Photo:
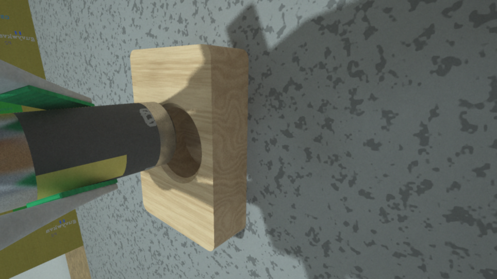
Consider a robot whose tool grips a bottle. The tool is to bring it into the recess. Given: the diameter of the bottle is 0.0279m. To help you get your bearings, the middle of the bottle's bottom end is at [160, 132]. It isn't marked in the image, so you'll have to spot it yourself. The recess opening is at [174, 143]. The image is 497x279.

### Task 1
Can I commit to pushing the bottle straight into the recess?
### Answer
Not yet. Shift the bottle 0.0060 m toward the bottom of the picture and 0.0058 m nearer to the camera. Then slide it straight in.
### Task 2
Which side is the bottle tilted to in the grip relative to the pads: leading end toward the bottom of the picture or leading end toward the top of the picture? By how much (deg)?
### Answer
0°
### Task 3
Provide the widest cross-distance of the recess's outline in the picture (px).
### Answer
73 px
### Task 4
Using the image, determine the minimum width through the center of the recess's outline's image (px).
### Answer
41 px
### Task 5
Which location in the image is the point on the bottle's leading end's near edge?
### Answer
[175, 129]
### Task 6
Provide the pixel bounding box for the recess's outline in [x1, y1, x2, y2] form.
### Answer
[154, 107, 198, 178]
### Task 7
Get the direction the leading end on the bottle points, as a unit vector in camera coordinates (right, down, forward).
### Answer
[0.63, -0.17, 0.76]
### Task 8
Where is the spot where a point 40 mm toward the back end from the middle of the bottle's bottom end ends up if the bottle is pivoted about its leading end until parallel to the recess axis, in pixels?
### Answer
[50, 153]
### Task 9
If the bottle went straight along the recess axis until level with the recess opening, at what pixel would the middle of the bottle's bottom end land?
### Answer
[164, 132]
